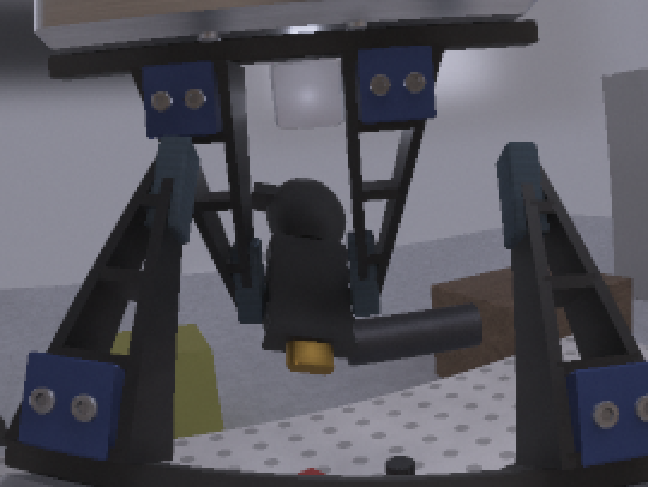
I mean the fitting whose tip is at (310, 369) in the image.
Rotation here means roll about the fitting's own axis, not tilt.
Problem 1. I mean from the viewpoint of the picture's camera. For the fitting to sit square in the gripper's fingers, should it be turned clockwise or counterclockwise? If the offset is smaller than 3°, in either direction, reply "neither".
Counterclockwise
